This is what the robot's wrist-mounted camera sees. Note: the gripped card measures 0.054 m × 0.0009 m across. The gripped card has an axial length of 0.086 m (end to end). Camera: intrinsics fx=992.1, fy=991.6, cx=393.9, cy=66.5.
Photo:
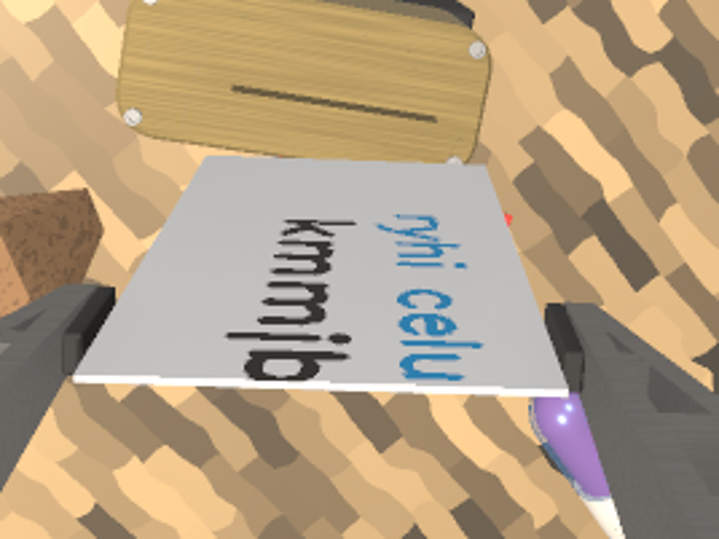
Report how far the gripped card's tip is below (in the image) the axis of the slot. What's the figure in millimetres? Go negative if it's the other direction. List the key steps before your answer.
Tip at x=346, y=162, slot at x=336, y=104
Gap along the axis ≈ 69.3 mm
Pushed straight in, it lands at x=328, y=88
Its miss has a component of 16.0 px up in the image
Scale that way ≈ 3.72 px/mm
Offset = 16.0 / 3.72 = 4.3 mm
So: -4.3

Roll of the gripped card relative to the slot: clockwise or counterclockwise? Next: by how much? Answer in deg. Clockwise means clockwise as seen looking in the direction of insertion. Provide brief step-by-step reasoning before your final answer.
Across its tip, its midline runs from x=213, y=157 to x=477, y=166
Matched to the slot, that would run from x=215, y=139 to x=475, y=184
So it's rolled about 8° counterclockwise
So: counterclockwise, 8°

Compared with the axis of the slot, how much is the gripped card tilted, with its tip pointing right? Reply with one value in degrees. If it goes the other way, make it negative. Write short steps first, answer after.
Tip at x=346, y=162
50 mm back along its center line: x=335, y=260
If it were straight, that would be at x=369, y=258
The difference has a component of 33.5 px left
At about 6.91 px/mm, that's 33.5 / 6.91 = 4.8 mm
Its tail end leans asin(4.8 / 50) = 6° that way, so its tip points right
So: 6
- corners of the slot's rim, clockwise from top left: x=234, y=84, x=436, y=116, x=434, y=122, x=233, y=91
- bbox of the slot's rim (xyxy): [233, 84, 436, 122]
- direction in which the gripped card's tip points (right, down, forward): [-0.02, -0.19, 0.98]
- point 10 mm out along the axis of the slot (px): x=338, y=112
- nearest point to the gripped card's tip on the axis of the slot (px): x=356, y=182
